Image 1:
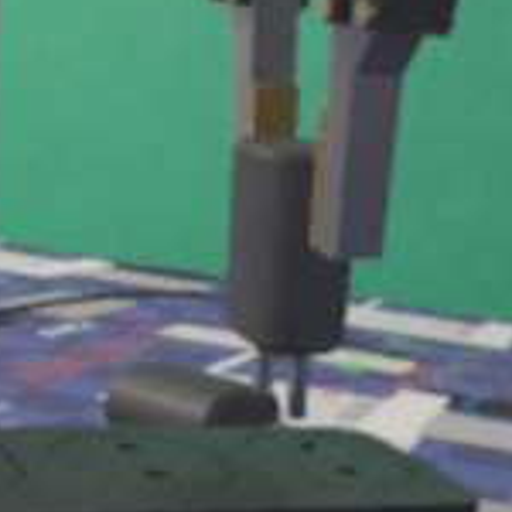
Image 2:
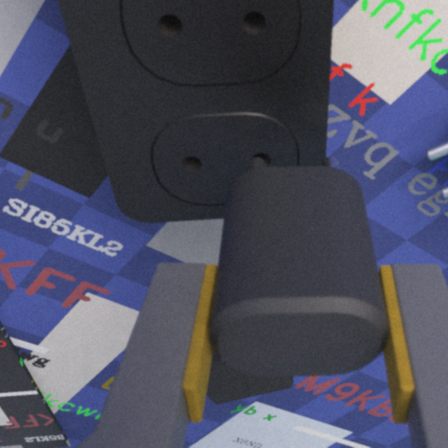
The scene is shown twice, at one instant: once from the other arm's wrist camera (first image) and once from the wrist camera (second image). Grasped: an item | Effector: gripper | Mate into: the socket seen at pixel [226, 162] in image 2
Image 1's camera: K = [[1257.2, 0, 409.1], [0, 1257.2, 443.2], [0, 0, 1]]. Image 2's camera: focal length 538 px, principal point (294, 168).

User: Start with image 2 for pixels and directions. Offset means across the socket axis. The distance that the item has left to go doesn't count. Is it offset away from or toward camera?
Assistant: Toward
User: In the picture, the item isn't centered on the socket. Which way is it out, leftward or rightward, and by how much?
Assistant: Rightward, 18.0 mm
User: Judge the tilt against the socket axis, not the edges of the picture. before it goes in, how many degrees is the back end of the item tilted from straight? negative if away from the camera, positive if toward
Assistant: +4°
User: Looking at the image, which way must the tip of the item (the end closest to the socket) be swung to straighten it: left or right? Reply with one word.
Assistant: left
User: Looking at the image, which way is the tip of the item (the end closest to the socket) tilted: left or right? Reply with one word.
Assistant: right
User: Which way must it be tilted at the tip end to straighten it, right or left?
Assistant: left
